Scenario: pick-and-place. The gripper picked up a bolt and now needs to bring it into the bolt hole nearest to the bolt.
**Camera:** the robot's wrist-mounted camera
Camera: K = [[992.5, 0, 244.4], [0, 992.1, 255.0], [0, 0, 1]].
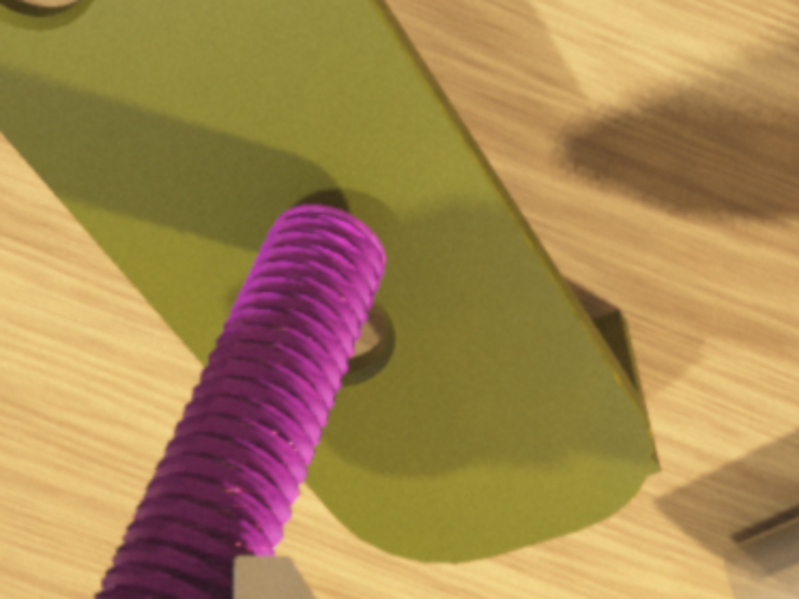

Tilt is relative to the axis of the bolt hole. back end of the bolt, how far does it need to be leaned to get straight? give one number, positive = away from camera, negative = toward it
-16°

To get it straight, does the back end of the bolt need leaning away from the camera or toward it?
Toward the camera

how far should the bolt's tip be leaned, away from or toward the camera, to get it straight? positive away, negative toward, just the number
+16°

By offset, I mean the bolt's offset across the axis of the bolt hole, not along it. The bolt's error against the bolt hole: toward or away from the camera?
Toward

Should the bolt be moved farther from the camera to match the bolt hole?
Yes

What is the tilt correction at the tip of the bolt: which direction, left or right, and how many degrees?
Left, 10°

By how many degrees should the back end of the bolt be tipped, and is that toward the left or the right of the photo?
10°, toward the right.
